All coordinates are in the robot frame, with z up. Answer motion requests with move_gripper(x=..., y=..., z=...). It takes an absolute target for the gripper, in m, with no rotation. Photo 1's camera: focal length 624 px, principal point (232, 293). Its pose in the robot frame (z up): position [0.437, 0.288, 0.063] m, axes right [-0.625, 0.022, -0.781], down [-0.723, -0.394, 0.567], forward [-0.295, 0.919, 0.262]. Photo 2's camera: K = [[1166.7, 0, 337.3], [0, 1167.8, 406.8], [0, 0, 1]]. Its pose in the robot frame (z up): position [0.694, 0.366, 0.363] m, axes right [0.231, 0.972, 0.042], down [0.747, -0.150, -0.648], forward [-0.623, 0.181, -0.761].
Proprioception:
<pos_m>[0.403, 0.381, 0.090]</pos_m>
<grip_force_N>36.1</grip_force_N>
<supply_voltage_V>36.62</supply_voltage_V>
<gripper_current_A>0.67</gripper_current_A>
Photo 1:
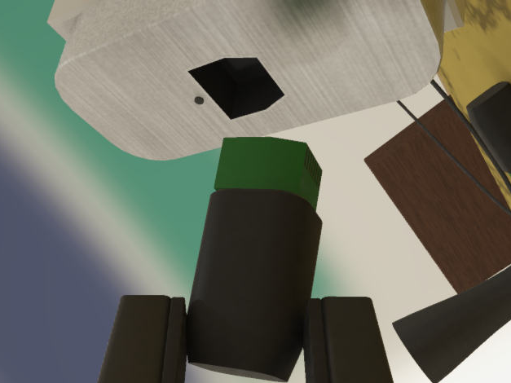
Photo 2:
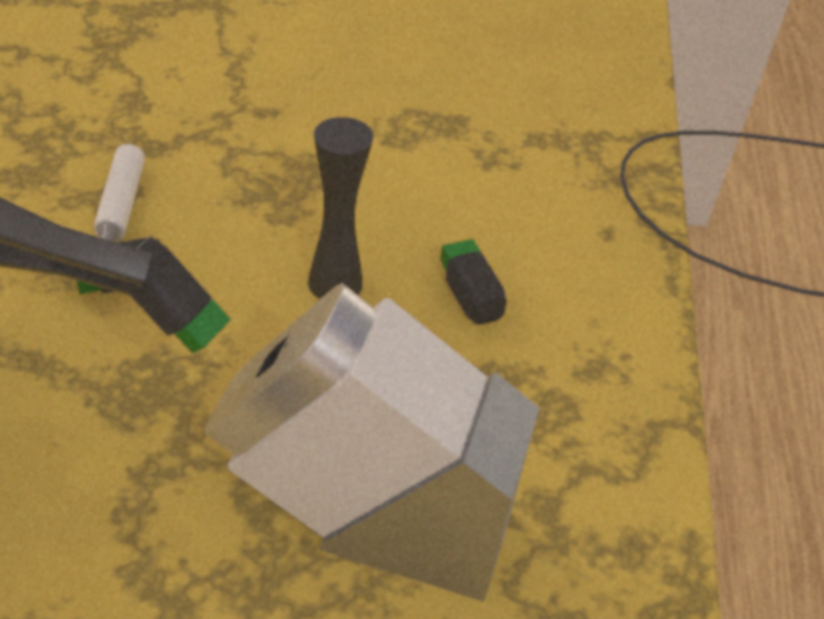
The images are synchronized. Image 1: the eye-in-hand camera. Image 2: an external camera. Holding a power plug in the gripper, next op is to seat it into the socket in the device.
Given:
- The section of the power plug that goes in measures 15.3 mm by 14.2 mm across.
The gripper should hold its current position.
move_gripper(x=0.403, y=0.381, z=0.090)

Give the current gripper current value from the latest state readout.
0.67 A

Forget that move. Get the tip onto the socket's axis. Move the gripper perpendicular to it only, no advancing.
move_gripper(x=0.406, y=0.386, z=0.100)
